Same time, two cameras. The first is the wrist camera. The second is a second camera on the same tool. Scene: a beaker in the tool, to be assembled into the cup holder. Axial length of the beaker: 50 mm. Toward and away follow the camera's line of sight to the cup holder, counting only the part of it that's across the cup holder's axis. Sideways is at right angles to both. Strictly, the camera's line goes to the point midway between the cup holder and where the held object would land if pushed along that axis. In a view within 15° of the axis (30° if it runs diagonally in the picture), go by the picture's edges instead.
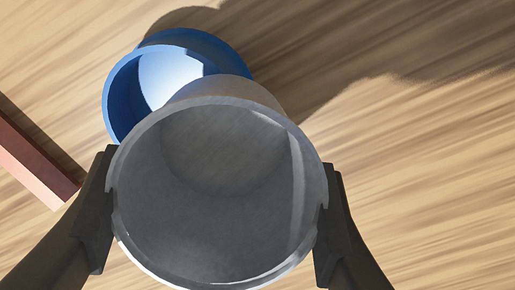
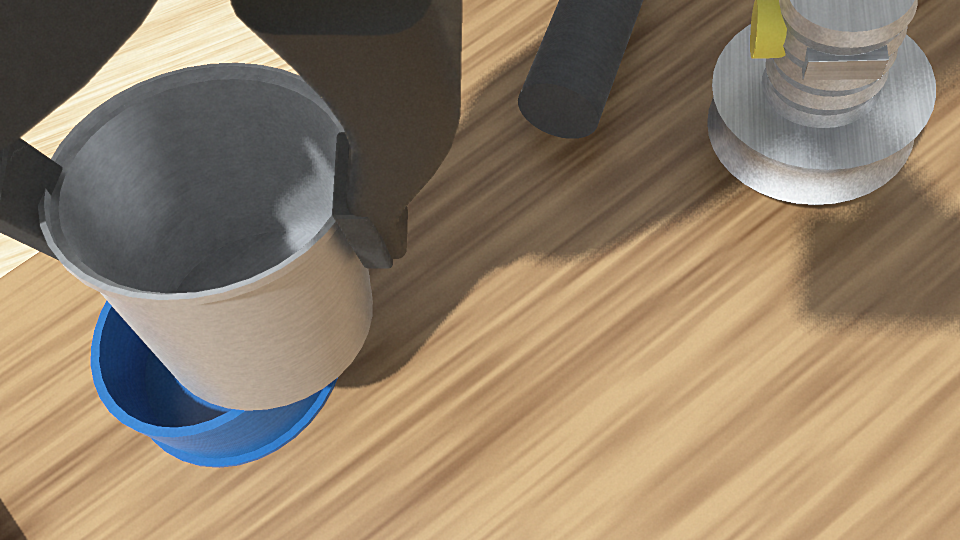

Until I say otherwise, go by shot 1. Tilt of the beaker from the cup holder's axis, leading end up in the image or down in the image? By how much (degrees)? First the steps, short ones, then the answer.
Leading end at (224, 139)
30 mm back along its center line: (221, 172)
If it were straight, that would be at (202, 182)
The difference has a component of 9.5 px up in the image
At about 2.91 px/mm, that's 9.5 / 2.91 = 3.3 mm
Its tail end leans asin(3.3 / 30) = 6° that way, so its leading end points down in the image
Answer: 6 degrees down

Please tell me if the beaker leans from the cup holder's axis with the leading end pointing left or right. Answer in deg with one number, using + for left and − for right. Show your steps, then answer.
Leading end at (224, 139)
30 mm back along its center line: (221, 172)
If it were straight, that would be at (202, 182)
The difference has a component of 18.9 px right
At about 3.28 px/mm, that's 18.9 / 3.28 = 5.8 mm
Its tail end leans asin(5.8 / 30) = 11° that way, so its leading end points left
Answer: 11

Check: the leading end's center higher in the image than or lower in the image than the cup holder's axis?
lower
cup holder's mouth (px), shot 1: (171, 118)
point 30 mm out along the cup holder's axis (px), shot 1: (140, 154)
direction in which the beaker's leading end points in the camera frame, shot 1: [-0.05, -0.34, 0.94]
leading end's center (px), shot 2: (268, 313)
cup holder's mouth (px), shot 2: (196, 323)
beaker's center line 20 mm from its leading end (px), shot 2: (246, 264)
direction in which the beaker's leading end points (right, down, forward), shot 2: [0.00, 0.57, 0.82]
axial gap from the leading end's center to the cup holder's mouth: 6.8 mm
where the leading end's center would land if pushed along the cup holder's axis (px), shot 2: (280, 324)
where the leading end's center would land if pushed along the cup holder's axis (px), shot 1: (227, 132)
